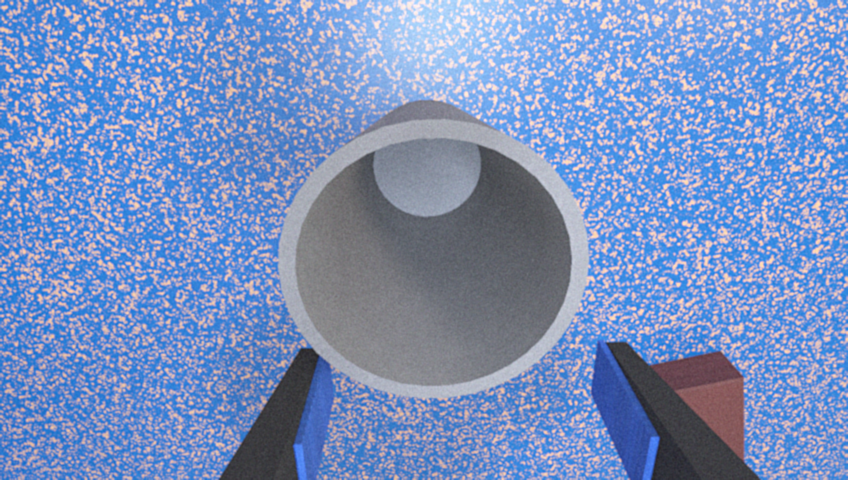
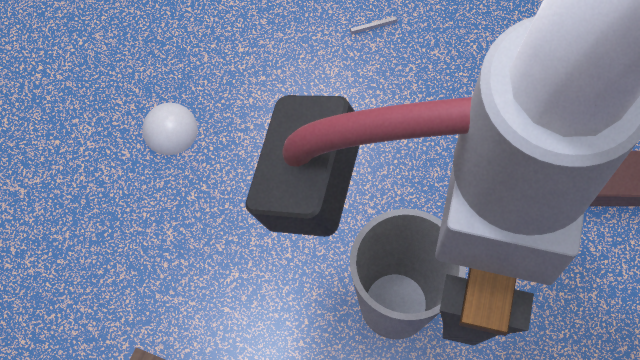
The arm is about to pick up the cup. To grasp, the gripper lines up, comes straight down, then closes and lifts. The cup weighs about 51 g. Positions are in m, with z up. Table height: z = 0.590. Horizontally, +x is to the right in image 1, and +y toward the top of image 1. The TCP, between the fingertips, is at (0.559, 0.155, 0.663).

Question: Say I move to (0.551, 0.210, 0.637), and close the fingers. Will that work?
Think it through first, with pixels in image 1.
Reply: Open fingertips: (300, 139) and (559, 134)
Their height above the table: 0.047 m
Way in: clear.
The fingers overlap it by 0.041 m from their tips.
Width at the pads: 0.058 m
Once gripped, the pads press on it about 10° from head-on.
Weight: about 51 g
Center of mass: (429, 202), 0.021 m horizontally from the middle of where it's gripped
The pads can hold that.
Answer: Yes.

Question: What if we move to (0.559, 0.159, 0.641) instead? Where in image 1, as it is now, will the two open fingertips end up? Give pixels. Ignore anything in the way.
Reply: (341, 314) and (572, 309)
